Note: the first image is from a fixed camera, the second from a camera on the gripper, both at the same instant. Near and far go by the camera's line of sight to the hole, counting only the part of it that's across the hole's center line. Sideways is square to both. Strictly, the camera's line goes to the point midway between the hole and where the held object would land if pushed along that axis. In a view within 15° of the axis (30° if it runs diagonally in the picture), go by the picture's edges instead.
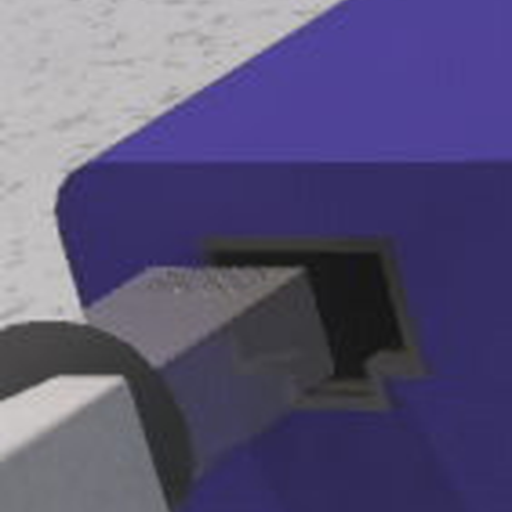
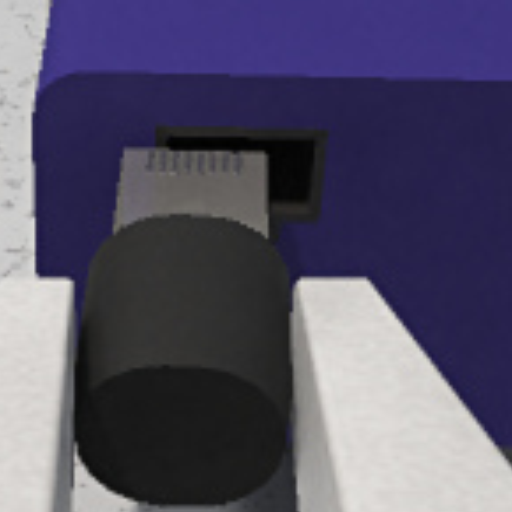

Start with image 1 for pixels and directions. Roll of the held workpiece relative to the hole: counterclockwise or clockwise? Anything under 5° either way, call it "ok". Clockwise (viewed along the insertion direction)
ok
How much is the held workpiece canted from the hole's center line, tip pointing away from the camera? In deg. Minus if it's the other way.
-1
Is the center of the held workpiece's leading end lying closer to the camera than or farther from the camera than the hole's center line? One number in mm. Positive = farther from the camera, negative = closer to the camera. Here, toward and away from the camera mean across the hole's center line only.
3
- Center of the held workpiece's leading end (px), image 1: [245, 317]
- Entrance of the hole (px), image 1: [310, 306]
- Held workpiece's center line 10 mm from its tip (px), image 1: [143, 385]
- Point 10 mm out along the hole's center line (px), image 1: [213, 375]
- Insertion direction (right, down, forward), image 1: [0.39, -0.49, 0.78]
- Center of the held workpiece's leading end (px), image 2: [194, 184]
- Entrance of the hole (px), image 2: [239, 175]
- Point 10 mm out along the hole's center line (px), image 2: [242, 239]
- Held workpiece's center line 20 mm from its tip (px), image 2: [186, 323]
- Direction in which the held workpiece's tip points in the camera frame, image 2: [0.06, -0.59, 0.80]
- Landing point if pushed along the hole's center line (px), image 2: [194, 174]
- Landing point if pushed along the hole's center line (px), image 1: [259, 307]
